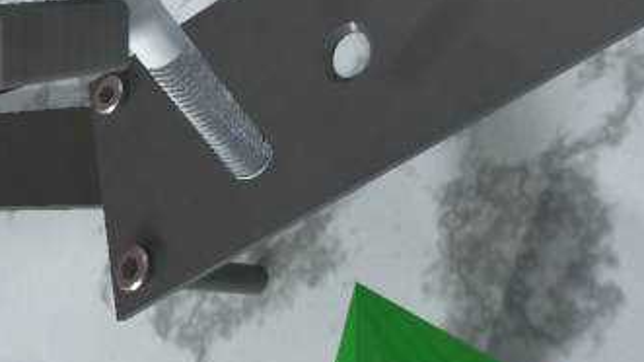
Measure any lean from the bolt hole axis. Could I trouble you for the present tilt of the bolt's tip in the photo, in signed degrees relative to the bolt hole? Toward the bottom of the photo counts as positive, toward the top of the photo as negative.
+26.2°
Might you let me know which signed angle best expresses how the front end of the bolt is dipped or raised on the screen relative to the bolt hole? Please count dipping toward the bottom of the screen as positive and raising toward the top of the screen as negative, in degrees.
+26.2°
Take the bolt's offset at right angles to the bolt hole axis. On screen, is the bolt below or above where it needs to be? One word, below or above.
below
